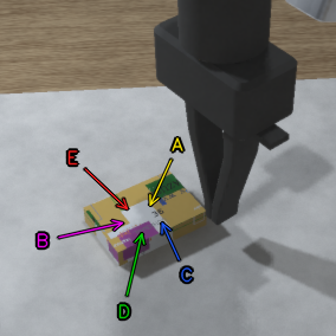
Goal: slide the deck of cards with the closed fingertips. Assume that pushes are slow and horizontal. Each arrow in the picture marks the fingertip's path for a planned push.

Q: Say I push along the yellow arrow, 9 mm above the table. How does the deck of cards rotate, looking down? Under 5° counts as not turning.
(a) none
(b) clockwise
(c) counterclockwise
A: b
